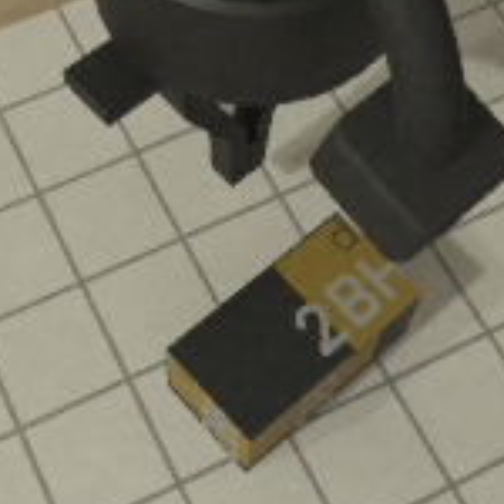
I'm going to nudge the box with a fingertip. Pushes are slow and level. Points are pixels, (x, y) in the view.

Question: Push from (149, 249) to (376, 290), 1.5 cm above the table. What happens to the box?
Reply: It slides, and turns clockwise by about 35° (seen from above).
